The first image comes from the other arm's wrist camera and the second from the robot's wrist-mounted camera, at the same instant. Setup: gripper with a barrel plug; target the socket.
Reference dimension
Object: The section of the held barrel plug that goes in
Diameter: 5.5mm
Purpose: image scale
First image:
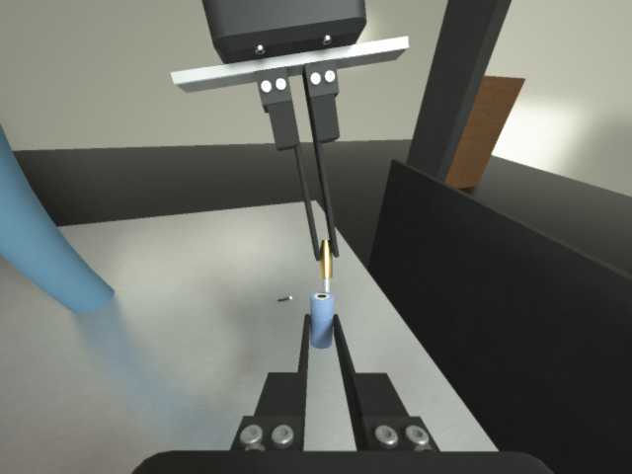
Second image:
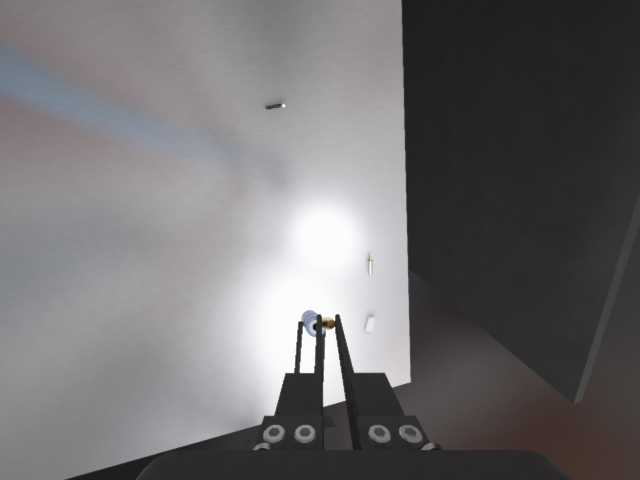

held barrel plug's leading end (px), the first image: (326, 292)
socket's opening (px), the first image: (321, 296)
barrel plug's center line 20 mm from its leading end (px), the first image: (326, 264)
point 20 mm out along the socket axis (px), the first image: (322, 269)
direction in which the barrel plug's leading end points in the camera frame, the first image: [0.01, 1.00, -0.02]
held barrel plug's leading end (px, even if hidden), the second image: (320, 322)
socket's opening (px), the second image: (316, 326)
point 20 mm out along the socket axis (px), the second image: (320, 333)
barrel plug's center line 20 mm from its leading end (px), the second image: (325, 323)
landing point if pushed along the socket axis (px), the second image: (320, 322)
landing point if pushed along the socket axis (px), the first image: (326, 294)

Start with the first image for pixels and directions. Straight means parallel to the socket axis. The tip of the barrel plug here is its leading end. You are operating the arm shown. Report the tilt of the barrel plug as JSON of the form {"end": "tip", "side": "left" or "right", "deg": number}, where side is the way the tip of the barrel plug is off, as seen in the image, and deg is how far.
{"end": "tip", "side": "right", "deg": 2}

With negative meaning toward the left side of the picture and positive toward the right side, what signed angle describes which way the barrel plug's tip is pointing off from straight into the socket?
+2°

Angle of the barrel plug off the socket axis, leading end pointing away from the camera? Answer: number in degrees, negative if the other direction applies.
-10

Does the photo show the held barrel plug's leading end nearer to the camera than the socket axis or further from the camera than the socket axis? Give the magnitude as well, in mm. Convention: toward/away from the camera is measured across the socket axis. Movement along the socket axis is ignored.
further, 4 mm
